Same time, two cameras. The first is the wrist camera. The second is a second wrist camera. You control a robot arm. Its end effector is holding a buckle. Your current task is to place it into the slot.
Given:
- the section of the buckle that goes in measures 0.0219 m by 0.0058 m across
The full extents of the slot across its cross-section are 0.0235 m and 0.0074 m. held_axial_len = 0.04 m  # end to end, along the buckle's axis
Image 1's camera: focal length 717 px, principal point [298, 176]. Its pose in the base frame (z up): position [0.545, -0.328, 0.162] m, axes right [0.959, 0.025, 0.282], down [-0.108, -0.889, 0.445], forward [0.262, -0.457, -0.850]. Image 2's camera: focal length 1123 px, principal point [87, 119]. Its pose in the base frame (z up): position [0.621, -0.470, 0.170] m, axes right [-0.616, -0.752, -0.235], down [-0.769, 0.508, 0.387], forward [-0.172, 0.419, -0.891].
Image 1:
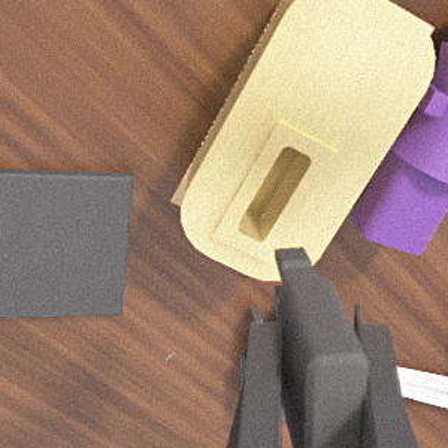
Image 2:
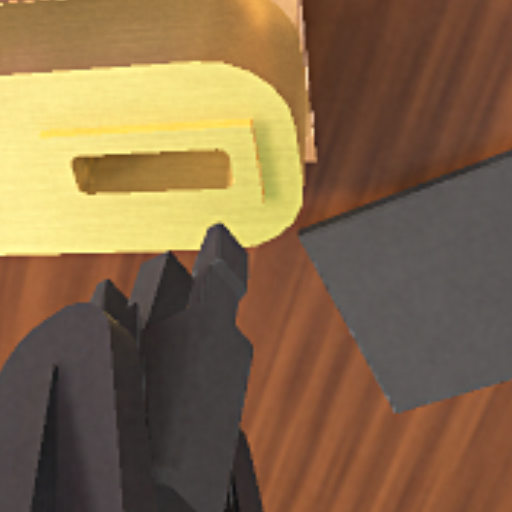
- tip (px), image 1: [288, 293]
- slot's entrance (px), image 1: [273, 195]
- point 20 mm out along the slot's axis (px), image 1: [277, 232]
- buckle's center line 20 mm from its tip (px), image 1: [309, 353]
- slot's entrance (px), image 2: [151, 172]
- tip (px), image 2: [170, 270]
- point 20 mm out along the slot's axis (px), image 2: [129, 270]
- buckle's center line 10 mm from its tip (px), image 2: [154, 325]
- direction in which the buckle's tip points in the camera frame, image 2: [0.25, -0.52, 0.82]
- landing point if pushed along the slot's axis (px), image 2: [195, 134]
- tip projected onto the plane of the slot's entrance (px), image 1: [282, 234]
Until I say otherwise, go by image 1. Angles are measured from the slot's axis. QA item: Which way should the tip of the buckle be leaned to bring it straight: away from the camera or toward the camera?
The tip should be leaned 2° away from the camera.
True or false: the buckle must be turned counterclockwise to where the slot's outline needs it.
False
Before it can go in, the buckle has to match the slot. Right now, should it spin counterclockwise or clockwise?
clockwise
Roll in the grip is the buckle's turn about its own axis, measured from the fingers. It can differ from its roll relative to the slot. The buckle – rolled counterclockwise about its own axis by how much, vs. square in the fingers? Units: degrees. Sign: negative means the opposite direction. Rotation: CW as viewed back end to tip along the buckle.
0
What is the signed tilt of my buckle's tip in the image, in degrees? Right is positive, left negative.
-6°
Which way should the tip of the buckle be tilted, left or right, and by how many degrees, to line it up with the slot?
Right, 6 degrees
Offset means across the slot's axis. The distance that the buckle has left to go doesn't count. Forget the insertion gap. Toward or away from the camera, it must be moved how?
Toward the camera
